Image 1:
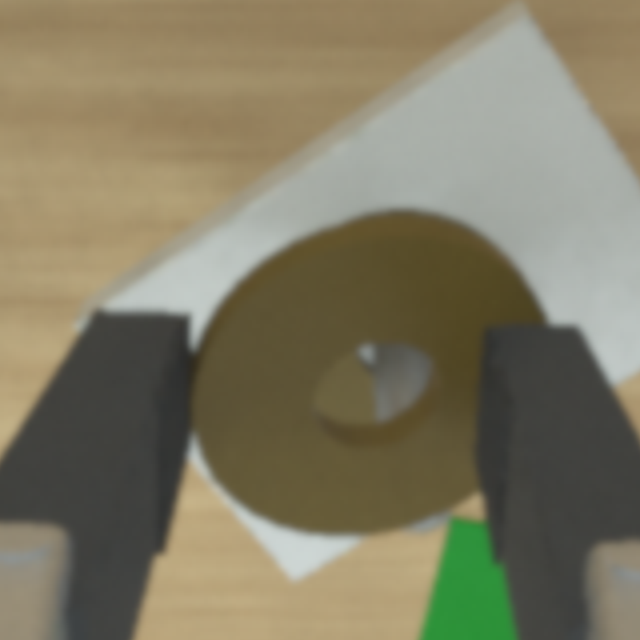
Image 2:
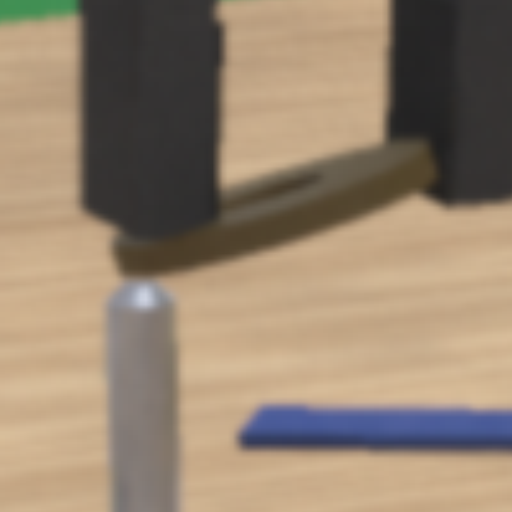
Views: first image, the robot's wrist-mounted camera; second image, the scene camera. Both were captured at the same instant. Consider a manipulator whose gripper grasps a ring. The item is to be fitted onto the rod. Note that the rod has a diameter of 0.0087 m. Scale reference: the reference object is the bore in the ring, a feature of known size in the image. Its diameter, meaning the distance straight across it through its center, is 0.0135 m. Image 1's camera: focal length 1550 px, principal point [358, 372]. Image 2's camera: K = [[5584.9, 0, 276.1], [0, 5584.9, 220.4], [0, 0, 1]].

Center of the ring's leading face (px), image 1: [368, 373]
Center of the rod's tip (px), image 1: [418, 512]
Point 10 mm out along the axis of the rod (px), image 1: [422, 558]
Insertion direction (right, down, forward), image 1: [-0.02, -0.43, 0.90]
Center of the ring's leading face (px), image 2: [278, 226]
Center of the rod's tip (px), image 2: [139, 284]
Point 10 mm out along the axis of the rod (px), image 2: [137, 201]
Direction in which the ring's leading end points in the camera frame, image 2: [0.30, 0.95, 0.12]
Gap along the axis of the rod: 9.8 mm
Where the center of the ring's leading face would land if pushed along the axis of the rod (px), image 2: [280, 309]
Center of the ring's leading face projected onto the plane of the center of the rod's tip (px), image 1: [366, 335]
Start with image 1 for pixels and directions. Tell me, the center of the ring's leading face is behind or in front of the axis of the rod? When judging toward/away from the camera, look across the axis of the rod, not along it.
In front
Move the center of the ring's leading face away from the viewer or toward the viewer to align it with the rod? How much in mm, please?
Away, 23.2 mm
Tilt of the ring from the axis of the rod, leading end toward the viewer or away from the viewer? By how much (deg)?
Toward, 12°
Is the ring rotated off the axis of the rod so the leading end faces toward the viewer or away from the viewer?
Toward
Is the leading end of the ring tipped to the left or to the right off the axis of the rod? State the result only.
Left
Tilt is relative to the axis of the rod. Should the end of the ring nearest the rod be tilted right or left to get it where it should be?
right
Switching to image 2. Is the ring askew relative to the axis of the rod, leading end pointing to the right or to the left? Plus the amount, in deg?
Right, 16°
